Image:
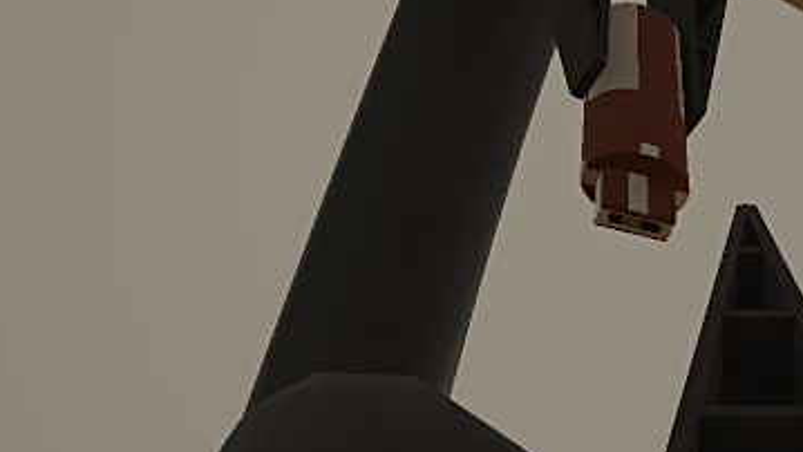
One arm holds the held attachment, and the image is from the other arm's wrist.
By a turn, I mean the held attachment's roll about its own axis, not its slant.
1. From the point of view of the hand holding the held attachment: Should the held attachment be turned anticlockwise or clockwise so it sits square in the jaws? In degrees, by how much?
13.5° anticlockwise
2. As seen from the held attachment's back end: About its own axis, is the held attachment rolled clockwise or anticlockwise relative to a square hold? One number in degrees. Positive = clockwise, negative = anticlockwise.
13.5
